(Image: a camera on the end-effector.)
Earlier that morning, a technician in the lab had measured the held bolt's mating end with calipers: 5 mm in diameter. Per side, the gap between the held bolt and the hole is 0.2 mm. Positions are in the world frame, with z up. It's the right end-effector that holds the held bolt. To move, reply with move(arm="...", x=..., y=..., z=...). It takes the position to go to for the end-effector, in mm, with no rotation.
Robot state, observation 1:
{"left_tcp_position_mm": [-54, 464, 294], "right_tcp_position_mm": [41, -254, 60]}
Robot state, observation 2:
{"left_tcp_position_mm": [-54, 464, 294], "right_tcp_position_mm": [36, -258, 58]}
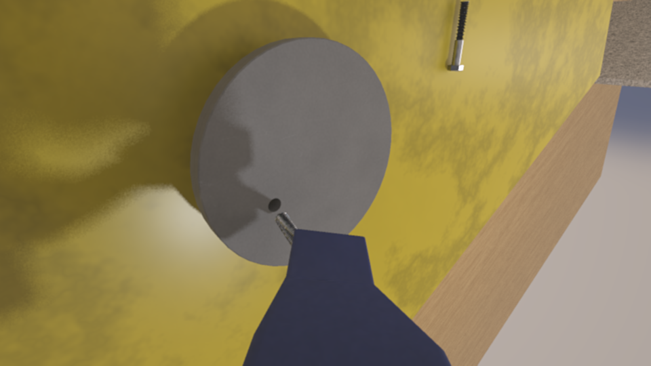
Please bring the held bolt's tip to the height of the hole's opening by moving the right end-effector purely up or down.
move(arm="right", x=36, y=-258, z=53)

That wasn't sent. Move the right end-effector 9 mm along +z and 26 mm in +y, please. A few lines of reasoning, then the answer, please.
Now at [36, -258, 58]
Move by [0, 26, 9]
x: 36 + 0 = 36
y: -258 + 26 = -232
z: 58 + 9 = 67
So: move(arm="right", x=36, y=-232, z=67)
